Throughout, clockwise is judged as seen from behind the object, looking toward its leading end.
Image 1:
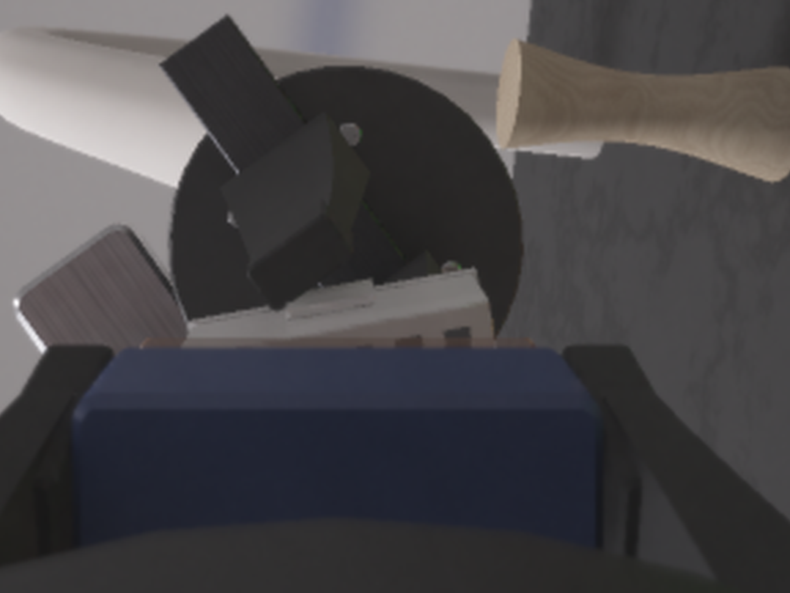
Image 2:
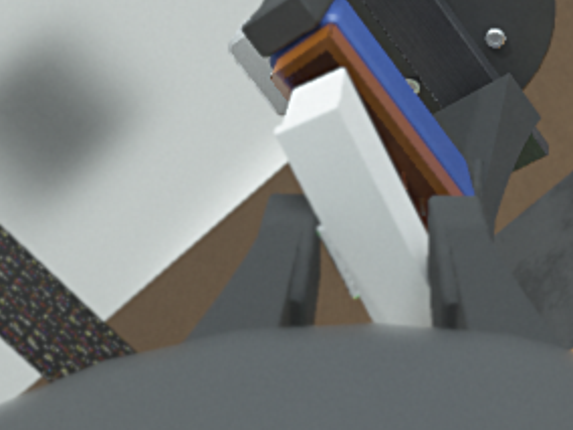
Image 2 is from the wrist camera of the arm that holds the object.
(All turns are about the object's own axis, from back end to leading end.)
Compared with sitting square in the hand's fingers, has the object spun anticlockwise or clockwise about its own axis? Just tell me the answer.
Anticlockwise
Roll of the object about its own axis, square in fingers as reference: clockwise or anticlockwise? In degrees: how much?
Anticlockwise, 26 deg
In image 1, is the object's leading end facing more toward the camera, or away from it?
Toward
